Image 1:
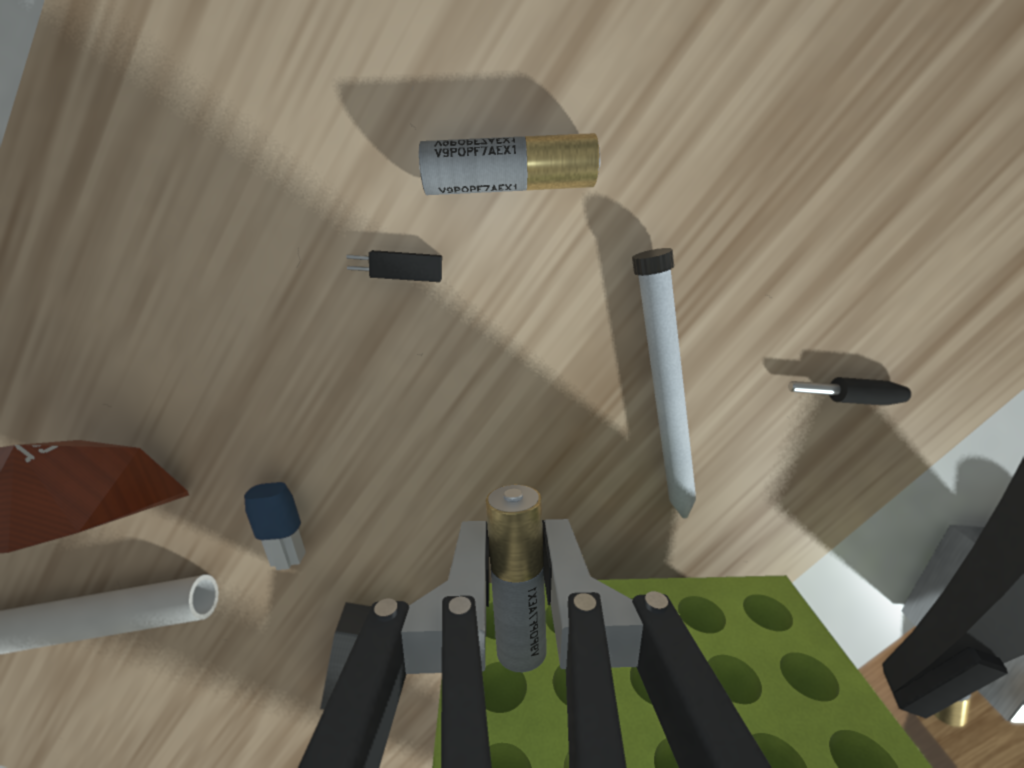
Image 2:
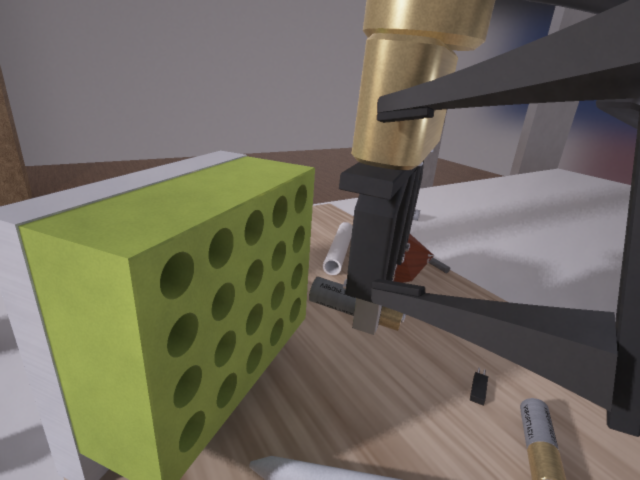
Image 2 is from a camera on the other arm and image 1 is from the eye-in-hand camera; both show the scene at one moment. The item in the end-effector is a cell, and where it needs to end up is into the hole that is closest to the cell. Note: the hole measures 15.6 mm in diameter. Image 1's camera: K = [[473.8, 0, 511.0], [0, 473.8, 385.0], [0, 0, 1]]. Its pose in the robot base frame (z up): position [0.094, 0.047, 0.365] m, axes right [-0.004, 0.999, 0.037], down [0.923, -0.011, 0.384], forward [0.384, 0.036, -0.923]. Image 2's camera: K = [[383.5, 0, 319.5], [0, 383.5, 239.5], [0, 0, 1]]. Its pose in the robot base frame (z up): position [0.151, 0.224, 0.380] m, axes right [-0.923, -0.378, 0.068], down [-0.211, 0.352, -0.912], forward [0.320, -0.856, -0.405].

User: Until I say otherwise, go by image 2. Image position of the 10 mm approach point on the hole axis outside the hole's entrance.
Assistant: (313, 280)
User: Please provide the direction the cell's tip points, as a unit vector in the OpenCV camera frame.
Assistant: [-0.93, -0.28, 0.24]
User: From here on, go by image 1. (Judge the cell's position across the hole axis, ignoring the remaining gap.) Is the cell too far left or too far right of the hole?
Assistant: right
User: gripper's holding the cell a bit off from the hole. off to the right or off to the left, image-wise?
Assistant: to the right
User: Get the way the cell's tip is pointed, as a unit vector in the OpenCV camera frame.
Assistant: [0.05, 0.95, 0.30]
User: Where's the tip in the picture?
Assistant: (521, 651)
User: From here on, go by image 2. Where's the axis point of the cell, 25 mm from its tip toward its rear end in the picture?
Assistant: (356, 302)
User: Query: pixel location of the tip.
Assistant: (313, 288)
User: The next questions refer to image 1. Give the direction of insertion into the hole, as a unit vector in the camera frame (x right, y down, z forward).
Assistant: [0.00, 0.92, 0.38]
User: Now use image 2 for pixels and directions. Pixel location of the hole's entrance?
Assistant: (297, 276)
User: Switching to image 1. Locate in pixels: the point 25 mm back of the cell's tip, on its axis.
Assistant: (517, 579)
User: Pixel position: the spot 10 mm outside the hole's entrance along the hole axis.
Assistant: (500, 662)
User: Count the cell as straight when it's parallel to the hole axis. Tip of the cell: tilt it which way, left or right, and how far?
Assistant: 3° to the left
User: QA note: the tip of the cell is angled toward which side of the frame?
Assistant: Right
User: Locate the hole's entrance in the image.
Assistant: (500, 686)
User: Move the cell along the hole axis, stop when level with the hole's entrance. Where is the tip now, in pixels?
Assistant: (521, 682)
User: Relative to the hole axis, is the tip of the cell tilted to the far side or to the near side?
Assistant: near side
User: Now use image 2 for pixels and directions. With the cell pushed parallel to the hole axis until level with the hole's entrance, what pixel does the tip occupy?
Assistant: (292, 282)
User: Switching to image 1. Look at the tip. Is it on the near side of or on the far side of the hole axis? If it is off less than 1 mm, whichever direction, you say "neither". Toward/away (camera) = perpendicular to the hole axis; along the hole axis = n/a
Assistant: far side
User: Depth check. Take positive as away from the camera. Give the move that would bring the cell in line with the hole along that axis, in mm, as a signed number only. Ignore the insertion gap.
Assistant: -1.2
